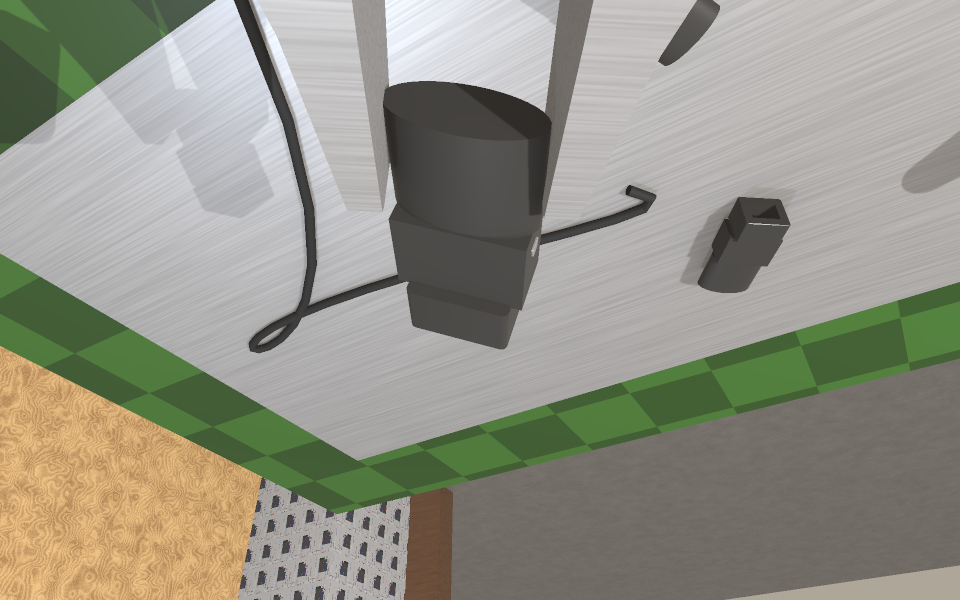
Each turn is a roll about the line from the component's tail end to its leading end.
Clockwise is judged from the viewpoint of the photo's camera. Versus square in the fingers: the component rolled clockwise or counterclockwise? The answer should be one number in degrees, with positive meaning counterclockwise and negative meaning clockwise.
-16
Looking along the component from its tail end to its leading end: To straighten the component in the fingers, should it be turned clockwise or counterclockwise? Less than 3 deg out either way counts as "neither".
Counterclockwise
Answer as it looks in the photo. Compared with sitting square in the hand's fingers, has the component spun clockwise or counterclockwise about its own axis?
Clockwise
